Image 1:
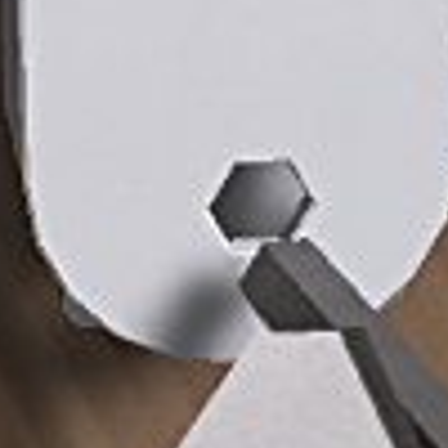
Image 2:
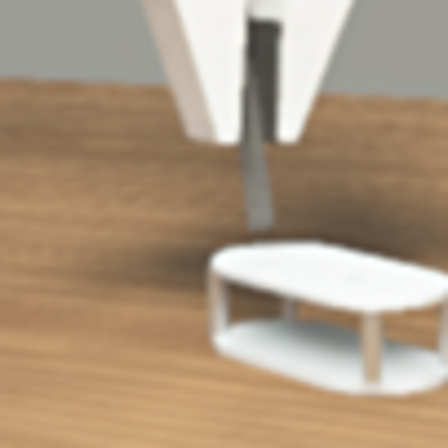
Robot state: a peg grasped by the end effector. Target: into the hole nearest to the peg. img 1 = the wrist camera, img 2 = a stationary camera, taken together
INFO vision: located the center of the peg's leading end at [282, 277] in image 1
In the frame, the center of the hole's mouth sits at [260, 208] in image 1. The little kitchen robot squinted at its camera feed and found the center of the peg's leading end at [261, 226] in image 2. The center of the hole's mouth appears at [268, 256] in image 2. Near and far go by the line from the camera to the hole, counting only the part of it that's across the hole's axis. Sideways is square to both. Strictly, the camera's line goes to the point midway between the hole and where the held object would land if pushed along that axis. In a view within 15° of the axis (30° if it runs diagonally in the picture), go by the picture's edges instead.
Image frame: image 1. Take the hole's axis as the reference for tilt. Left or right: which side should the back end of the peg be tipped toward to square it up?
Left
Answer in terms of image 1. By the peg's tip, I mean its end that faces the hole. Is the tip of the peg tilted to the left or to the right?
The tip is tilted to the left.
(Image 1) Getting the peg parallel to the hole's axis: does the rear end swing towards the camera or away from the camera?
Towards
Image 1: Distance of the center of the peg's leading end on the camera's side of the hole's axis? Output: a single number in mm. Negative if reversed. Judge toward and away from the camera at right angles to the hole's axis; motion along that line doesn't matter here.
-2.4
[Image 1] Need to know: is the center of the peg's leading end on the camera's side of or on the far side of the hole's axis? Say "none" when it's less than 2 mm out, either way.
Far side
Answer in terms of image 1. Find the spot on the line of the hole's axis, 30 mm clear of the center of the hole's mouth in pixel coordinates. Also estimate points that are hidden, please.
[359, 383]
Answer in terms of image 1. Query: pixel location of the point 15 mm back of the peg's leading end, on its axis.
[358, 366]
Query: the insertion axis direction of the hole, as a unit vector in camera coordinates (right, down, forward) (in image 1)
[-0.09, -0.44, 0.89]
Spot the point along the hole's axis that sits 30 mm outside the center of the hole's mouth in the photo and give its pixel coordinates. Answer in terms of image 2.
[266, 139]
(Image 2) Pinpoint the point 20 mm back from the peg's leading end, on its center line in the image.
[250, 149]
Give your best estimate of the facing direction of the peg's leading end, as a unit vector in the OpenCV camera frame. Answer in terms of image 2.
[0.12, 0.98, 0.18]
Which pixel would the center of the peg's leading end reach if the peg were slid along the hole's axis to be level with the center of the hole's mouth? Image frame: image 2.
[261, 254]
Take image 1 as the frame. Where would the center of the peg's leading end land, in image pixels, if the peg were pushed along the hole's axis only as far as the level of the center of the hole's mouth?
[262, 239]
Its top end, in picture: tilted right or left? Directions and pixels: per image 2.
left
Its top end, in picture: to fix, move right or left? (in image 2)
right
